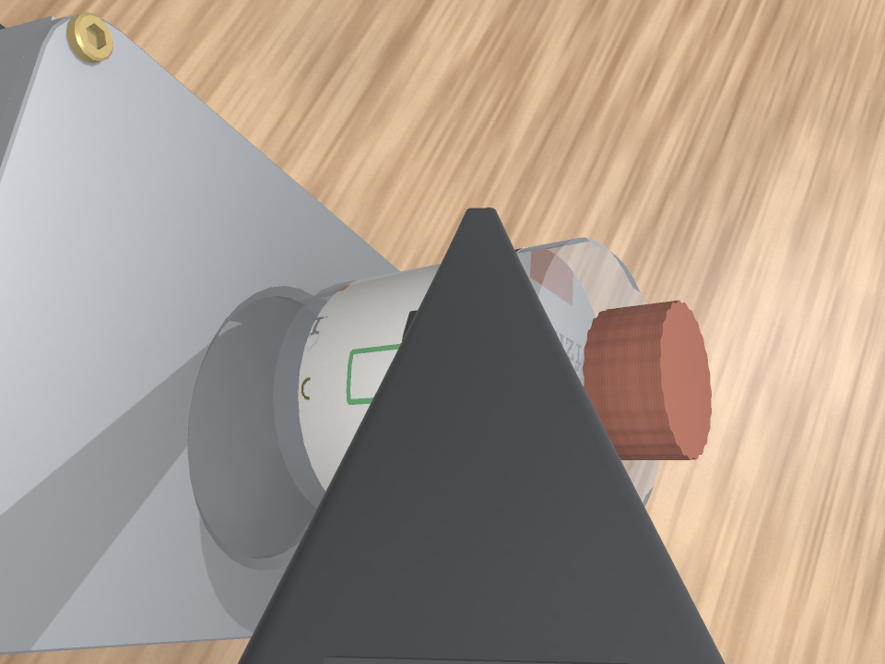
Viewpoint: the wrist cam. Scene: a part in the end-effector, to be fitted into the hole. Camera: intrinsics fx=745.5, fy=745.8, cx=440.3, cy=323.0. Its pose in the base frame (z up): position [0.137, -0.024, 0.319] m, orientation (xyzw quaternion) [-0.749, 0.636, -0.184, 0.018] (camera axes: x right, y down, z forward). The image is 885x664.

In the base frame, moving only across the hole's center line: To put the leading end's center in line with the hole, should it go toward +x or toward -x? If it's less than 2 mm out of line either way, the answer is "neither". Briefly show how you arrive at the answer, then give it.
Move toward the bottom of the picture ≈ 5.5 mm, along [-0.98, -0.12, -0.15]
Move further from the camera ≈ -10.1 mm, along [0.19, -0.61, -0.77]
x: 5.5 × -0.98 + -10.1 × 0.19 = -7.3 mm
Answer: -x

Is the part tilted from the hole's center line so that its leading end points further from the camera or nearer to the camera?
Further

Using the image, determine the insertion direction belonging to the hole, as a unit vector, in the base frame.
[0.00, 0.78, -0.62]

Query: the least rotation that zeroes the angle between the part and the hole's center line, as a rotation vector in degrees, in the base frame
[12, -1, -1]

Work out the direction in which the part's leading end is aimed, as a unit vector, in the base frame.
[-0.03, 0.64, -0.77]

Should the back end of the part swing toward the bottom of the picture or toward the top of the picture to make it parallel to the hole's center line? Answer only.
Down

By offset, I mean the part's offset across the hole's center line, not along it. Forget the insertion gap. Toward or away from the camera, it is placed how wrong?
Too far away from the camera

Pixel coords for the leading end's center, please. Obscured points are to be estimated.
[357, 401]

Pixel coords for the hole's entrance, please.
[288, 425]

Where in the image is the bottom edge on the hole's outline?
[279, 557]

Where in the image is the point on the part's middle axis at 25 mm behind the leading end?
[455, 394]

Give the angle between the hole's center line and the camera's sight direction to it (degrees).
54

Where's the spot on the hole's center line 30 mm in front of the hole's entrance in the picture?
[421, 432]

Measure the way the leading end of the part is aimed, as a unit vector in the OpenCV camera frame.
[-0.81, 0.11, 0.57]

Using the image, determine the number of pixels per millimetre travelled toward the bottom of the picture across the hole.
5.0

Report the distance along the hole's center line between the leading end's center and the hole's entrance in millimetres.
9.7 mm

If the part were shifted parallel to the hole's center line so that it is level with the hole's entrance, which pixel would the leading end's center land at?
[318, 399]
